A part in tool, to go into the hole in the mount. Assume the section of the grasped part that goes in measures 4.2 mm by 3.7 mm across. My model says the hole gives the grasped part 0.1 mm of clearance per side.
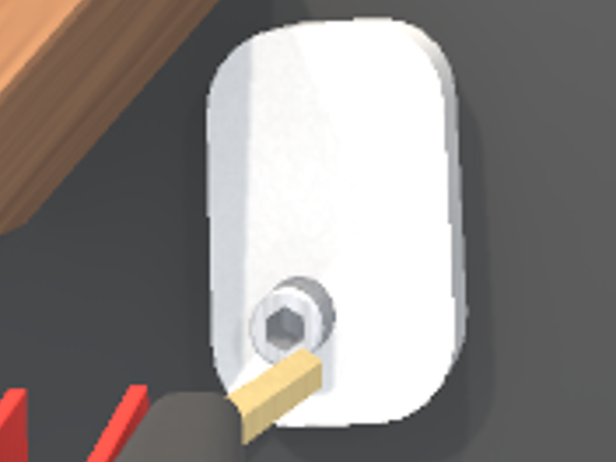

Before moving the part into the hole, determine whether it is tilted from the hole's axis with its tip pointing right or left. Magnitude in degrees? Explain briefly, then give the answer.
Tip at [303, 372]
10 mm back along its center line: [252, 407]
If it were straight, that would be at [267, 411]
The difference has a component of 15.4 px left
At about 12.14 px/mm, that's 15.4 / 12.14 = 1.3 mm
Its rear end leans asin(1.3 / 10) = 7° that way, so its tip points right
=> 7° right
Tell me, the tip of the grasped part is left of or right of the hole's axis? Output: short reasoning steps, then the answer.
Tip at [303, 372], hole at [285, 329]
Gap along the axis ≈ 23.9 mm
Pushed straight in, it lands at [370, 299]
Its miss has a component of 84.5 px right
Scale that way ≈ 9.58 px/mm
Offset = 84.5 / 9.58 = 8.8 mm
=> right
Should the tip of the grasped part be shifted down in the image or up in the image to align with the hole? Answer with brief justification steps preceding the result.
Tip at [303, 372], hole at [285, 329]
Gap along the axis ≈ 23.9 mm
Pushed straight in, it lands at [370, 299]
Its miss has a component of 32.1 px up in the image
Scale that way ≈ 10.36 px/mm
Offset = 32.1 / 10.36 = 3.1 mm
=> down
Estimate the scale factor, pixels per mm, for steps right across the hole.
9.5
